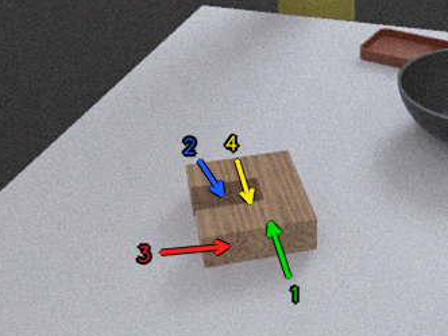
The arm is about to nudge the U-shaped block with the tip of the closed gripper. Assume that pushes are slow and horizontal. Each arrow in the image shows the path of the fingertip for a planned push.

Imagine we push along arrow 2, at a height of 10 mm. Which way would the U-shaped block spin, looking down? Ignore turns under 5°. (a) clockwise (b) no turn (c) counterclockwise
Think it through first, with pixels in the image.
The push goes from [199, 161] to [221, 194].
In the image, it goes mostly down.
The center of mass is at [253, 204]. Projected to the push's height, it's at [254, 208].
The push's line passes left of the center of mass.
Pushing down, left of the center of mass, turns it counterclockwise.
Answer: c
